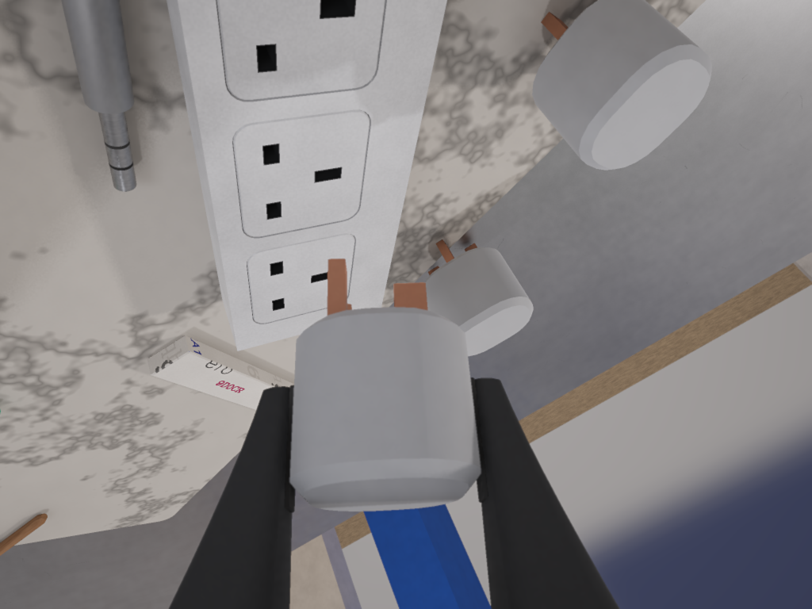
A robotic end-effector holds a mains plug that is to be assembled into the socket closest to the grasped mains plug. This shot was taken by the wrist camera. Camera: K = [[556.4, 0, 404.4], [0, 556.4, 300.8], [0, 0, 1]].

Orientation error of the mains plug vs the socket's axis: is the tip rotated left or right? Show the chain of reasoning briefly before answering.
Tip at [379, 286]
50 mm back along its center line: [386, 494]
If it were straight, that would be at [468, 472]
The difference has a component of 83.4 px left
At about 4.83 px/mm, that's 83.4 / 4.83 = 17.3 mm
Its tail end leans asin(17.3 / 50) = 20° that way, so its tip points right
Answer: Right

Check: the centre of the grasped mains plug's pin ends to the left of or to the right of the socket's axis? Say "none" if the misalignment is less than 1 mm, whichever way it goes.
Right

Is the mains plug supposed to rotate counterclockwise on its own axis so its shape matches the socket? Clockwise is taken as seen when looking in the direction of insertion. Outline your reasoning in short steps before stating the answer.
Across its tip, its midline runs from [333, 288] to [425, 285]
Matched to the socket, that would run from [333, 284] to [424, 288]
So it's rolled about 9° counterclockwise
Answer: No

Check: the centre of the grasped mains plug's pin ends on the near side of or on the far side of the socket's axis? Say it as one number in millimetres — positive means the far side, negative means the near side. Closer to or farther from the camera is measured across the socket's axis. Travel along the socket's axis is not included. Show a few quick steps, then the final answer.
Tip at [379, 286], socket at [304, 178]
Gap along the axis ≈ 48.0 mm
Pushed straight in, it lands at [319, 160]
Its miss has a component of 10.4 px to the near side
Scale that way ≈ 2.48 px/mm
Offset = 10.4 / 2.48 = 4.2 mm
Answer: -4.2
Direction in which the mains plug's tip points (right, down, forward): [-0.05, -0.88, 0.48]
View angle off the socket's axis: 46 degrees
